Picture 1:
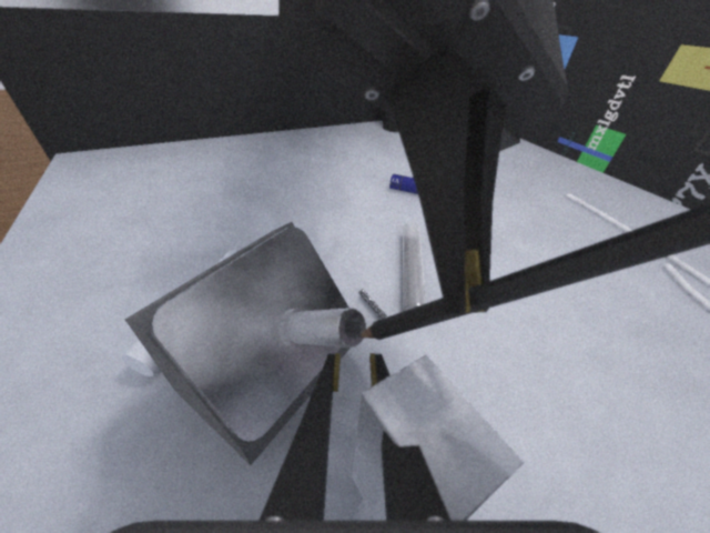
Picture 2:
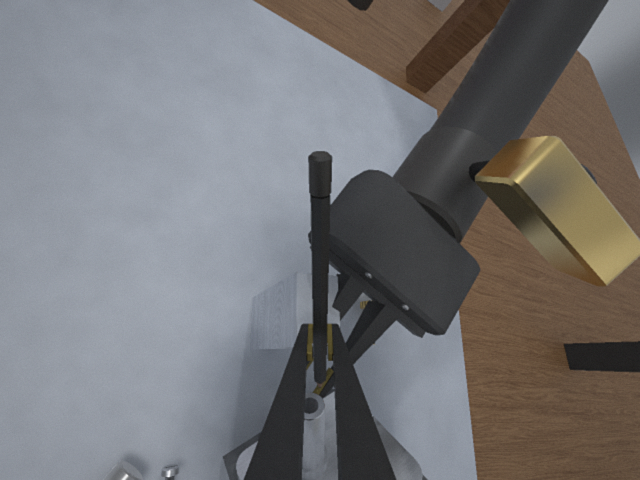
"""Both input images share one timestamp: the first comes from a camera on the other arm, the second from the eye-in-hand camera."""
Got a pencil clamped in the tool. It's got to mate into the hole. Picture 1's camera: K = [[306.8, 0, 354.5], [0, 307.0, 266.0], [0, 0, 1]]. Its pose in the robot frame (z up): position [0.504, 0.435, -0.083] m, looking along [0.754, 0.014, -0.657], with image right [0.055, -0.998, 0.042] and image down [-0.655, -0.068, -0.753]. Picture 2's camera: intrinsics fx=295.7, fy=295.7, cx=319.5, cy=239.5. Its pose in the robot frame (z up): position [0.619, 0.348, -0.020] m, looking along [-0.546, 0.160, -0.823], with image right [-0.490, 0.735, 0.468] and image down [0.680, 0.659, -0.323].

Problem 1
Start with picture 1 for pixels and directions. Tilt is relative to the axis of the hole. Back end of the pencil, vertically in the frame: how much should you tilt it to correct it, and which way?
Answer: 13°, down
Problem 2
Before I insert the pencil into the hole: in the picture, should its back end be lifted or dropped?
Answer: Dropped
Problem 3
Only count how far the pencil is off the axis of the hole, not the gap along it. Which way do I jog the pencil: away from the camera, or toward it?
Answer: away
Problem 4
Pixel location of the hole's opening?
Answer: (352, 327)
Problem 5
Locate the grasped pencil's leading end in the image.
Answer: (359, 336)
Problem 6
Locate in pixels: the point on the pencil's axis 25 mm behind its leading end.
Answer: (402, 322)
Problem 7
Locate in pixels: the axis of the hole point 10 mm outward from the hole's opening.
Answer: (367, 327)
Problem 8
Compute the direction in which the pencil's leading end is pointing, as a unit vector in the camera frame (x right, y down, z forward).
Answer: [-0.64, 0.36, 0.67]
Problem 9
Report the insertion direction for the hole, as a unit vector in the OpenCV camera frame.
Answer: [-0.67, 0.14, 0.73]
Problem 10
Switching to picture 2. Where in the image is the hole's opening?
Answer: (309, 405)
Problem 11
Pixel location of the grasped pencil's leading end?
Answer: (319, 387)
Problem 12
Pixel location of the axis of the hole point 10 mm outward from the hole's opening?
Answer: (309, 393)
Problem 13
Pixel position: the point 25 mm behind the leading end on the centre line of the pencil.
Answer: (319, 363)
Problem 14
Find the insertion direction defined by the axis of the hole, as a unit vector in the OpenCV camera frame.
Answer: [0.00, 0.92, 0.38]
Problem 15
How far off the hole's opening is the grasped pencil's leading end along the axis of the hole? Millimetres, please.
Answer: 10.4 mm
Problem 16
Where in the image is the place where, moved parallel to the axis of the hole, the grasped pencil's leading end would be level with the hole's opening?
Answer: (319, 400)
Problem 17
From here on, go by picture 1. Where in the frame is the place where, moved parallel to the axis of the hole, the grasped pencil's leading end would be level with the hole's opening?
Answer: (343, 336)
